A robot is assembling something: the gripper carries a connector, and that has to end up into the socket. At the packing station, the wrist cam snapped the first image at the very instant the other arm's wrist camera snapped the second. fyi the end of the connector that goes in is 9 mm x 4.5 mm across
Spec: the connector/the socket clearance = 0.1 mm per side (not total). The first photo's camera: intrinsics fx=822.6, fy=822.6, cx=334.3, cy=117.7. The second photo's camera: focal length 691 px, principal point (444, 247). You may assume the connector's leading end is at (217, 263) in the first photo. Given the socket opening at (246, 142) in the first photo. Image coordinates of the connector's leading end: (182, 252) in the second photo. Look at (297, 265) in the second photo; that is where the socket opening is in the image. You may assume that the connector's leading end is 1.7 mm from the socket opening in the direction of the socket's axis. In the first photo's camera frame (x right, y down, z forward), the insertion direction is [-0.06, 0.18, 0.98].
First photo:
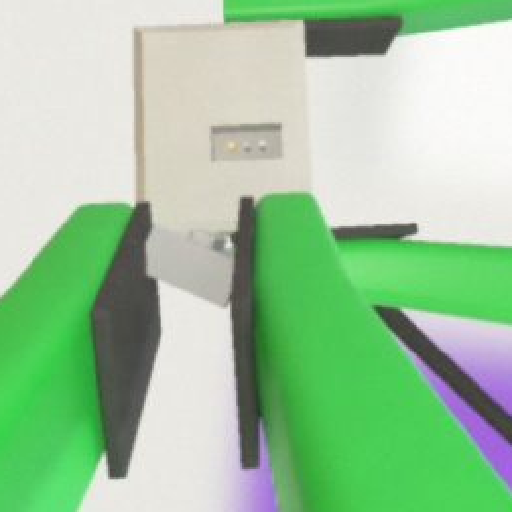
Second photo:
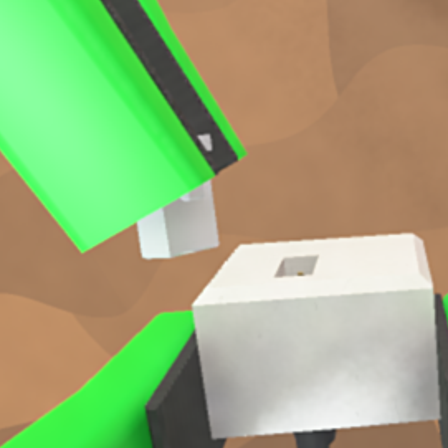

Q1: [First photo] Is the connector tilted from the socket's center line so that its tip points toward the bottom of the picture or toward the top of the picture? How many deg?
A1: 2° up
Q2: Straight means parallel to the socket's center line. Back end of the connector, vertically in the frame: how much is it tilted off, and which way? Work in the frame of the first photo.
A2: 2°, down
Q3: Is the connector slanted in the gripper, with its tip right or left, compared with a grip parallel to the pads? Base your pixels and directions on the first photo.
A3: Right
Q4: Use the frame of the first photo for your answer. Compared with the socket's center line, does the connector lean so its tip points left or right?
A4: Right
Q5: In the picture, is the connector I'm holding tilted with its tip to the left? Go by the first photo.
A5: No
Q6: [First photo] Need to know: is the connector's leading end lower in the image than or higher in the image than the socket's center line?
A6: Lower
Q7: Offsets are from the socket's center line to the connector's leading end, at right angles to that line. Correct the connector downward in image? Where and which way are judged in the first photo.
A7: No
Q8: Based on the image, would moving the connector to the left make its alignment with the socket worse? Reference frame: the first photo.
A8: Yes
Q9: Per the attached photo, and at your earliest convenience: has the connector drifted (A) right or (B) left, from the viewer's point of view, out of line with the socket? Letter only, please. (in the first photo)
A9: B
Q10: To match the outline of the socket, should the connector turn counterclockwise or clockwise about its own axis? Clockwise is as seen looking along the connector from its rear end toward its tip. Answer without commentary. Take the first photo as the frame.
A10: Counterclockwise
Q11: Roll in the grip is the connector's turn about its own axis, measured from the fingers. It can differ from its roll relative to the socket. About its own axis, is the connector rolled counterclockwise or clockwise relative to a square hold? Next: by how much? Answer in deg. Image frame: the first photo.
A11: 27° clockwise
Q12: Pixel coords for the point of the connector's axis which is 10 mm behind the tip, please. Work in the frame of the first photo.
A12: (198, 265)
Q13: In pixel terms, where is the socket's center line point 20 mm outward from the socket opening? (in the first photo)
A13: (237, 112)
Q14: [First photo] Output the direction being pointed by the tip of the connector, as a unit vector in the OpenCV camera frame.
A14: [0.07, 0.15, 0.99]
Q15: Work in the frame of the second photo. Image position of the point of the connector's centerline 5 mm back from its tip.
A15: (176, 214)
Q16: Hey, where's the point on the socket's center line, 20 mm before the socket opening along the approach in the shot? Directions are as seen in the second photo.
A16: (280, 105)
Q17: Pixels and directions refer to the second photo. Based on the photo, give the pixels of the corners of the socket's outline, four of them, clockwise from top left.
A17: (283, 257), (319, 254), (312, 275), (273, 277)
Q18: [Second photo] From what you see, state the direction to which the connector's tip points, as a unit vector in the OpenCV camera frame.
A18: [0.09, 0.99, 0.14]
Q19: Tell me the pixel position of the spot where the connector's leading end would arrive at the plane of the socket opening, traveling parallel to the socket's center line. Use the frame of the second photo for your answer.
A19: (184, 265)
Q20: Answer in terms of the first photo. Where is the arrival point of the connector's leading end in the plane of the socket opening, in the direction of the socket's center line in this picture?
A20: (218, 263)
